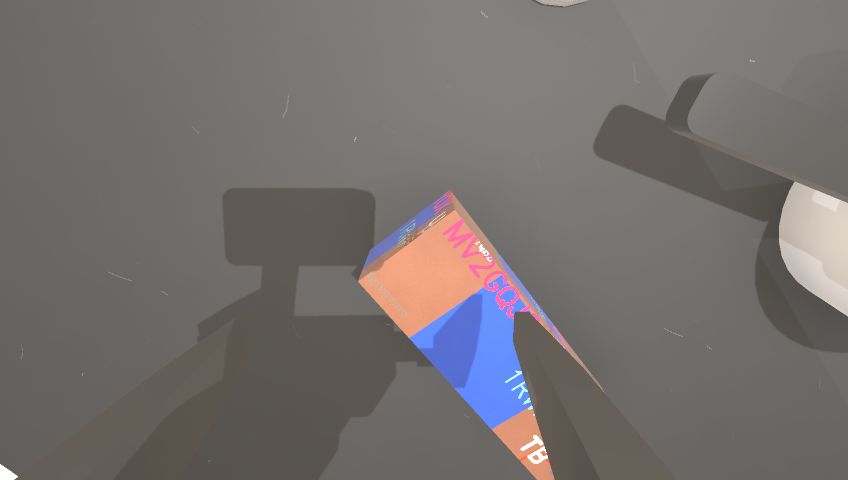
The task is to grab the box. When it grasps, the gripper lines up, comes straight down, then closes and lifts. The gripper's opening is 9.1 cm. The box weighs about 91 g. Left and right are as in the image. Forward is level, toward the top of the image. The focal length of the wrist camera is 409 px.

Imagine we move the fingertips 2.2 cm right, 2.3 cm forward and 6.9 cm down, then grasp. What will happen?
It slips out as the fingers close.
